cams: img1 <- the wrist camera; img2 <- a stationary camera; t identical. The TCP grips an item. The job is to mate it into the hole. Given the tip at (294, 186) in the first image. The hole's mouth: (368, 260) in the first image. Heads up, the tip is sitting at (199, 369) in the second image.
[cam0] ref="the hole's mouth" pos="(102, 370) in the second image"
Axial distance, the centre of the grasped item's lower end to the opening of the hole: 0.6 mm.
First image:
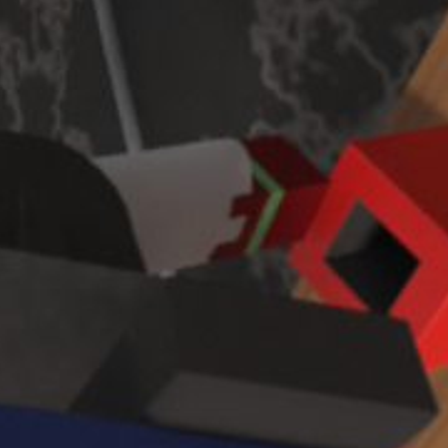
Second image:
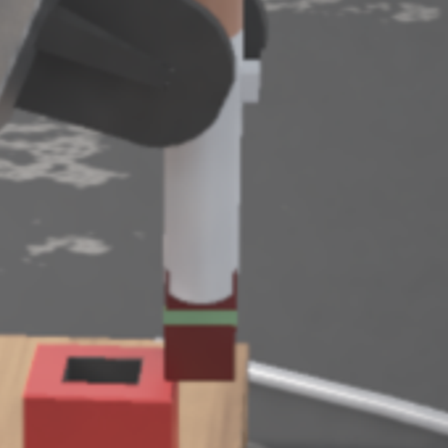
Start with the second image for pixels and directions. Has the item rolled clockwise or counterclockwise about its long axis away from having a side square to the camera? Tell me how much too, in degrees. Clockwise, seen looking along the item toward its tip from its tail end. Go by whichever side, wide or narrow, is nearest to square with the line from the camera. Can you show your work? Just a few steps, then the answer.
Across its tip, its midline runs from (165, 369) to (233, 369)
Square to the camera, that would run from (165, 369) to (233, 370)
So it's rolled about 0°
Answer: 0 degrees
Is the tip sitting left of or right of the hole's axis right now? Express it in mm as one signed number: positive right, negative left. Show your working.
Tip at (199, 369), hole at (102, 370)
Gap along the axis ≈ 0.6 mm
Pushed straight in, it lands at (199, 373)
Its miss has a component of 96.4 px right
Scale that way ≈ 6.98 px/mm
Offset = 96.4 / 6.98 = 13.8 mm
Answer: 13.8
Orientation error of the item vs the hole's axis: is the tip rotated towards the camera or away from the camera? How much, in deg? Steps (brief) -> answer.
If it were straight, the item would be seen about 69° from end-on
It's seen about 68° from end-on
Its tail end leans 69 - 68 = 1° towards the camera, so its tip points away from the camera
Answer: away, 1 degree
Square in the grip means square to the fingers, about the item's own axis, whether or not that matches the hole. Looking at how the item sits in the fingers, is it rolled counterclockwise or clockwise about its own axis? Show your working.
Across its tip, its midline runs from (165, 369) to (233, 369)
Square in the fingers, that would run from (166, 366) to (232, 372)
So it's rolled about 13° counterclockwise
Answer: counterclockwise
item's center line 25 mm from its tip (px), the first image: (144, 215)
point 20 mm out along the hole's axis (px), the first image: (246, 291)
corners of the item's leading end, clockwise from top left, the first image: (283, 136), (332, 181), (305, 237), (259, 190)
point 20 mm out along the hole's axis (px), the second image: (103, 238)
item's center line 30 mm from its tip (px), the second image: (202, 169)
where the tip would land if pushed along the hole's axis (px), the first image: (297, 185)
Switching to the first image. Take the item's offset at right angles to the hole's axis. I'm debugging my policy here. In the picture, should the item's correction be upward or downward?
Downward
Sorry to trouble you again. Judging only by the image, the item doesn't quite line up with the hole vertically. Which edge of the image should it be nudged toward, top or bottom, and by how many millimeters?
Bottom, 11.1 mm
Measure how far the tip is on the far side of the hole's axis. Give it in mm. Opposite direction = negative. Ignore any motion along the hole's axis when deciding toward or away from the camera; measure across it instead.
8.2
